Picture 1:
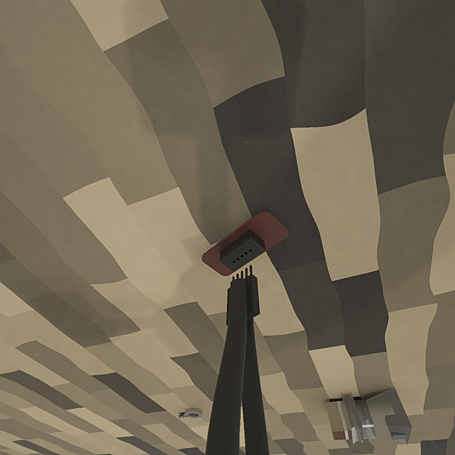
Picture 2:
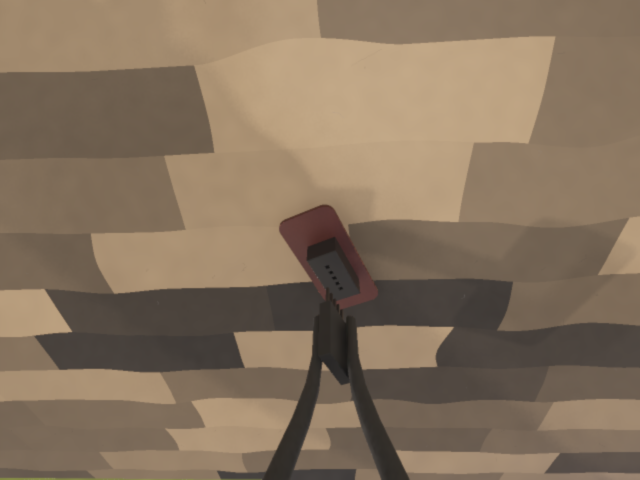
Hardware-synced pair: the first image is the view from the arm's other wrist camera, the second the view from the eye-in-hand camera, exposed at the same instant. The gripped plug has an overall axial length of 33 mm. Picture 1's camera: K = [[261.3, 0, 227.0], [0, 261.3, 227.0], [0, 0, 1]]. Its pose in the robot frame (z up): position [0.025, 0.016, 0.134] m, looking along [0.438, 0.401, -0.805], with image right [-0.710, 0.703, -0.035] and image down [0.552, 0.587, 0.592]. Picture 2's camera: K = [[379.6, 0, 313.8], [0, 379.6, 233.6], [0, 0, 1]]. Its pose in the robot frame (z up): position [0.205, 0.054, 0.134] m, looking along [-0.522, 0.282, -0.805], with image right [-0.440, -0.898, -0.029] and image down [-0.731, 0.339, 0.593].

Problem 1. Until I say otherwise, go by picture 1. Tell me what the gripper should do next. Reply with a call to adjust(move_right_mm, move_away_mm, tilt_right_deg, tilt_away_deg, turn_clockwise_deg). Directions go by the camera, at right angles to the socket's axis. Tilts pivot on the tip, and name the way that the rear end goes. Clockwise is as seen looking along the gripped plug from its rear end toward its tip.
adjust(0.2, 0.0, 0, 0, 0)

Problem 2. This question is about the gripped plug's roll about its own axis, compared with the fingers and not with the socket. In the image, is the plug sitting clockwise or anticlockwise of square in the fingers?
anticlockwise

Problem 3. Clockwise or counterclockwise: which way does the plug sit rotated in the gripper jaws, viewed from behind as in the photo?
Counterclockwise
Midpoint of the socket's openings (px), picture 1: (242, 256)
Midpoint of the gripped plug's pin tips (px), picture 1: (241, 271)
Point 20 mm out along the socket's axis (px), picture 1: (242, 280)
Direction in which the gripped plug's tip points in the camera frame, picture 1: [0.03, -0.59, 0.80]
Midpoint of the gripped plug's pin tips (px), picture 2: (334, 299)
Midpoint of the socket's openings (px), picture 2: (334, 278)
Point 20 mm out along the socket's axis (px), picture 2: (335, 313)
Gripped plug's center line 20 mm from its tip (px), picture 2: (335, 339)
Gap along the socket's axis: 12.8 mm
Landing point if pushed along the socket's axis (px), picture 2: (334, 277)
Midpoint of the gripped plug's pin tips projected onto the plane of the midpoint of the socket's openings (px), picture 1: (241, 256)
